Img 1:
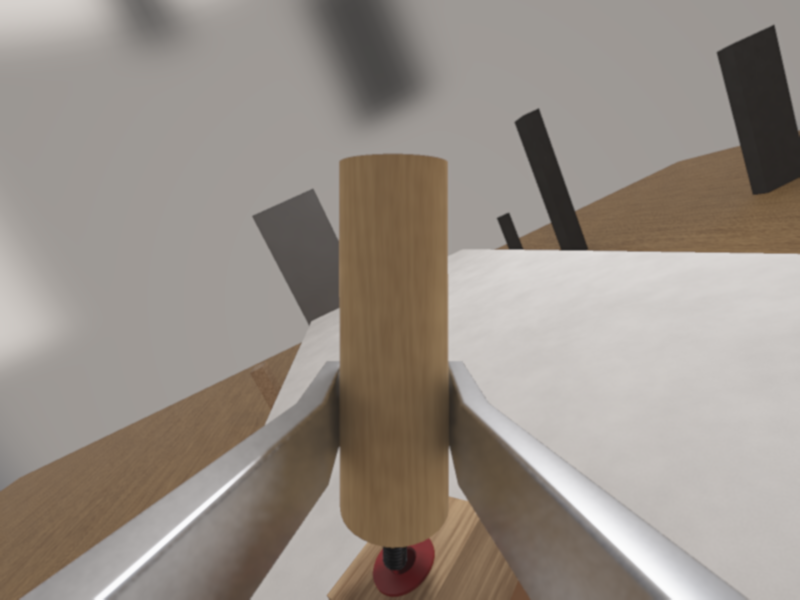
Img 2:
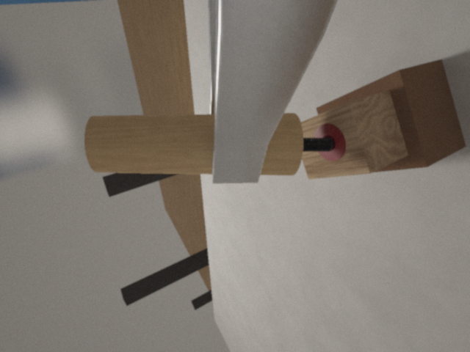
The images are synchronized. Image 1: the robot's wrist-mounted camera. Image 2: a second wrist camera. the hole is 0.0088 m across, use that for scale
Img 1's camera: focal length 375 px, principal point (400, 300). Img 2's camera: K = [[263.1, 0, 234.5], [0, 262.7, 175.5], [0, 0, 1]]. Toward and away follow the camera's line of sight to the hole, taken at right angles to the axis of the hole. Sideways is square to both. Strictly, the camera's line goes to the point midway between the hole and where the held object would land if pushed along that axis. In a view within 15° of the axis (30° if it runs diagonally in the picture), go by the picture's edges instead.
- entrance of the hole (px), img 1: (402, 560)
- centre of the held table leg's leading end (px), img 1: (394, 560)
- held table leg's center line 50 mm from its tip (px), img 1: (394, 418)
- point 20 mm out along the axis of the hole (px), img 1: (376, 511)
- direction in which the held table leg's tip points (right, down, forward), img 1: [0.00, 0.98, 0.20]
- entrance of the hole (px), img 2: (328, 142)
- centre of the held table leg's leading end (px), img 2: (329, 144)
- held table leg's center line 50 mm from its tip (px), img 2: (240, 144)
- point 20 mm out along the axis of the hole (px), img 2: (301, 152)
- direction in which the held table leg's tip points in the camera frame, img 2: [0.99, -0.01, 0.13]
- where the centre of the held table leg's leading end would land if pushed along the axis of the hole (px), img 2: (331, 143)
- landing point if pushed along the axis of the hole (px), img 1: (396, 564)

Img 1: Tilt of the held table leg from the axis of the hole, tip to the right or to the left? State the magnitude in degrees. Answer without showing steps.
left, 22 degrees

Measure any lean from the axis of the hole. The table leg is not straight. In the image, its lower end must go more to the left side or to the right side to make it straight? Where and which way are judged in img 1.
right

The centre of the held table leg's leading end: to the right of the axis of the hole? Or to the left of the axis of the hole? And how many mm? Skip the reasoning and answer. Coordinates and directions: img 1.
left, 2.2 mm

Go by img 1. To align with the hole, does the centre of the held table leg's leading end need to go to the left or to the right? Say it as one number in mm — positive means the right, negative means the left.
+2.2

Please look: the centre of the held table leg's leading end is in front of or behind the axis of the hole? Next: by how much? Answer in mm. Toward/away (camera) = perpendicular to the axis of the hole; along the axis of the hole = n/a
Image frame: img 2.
in front, 1.9 mm
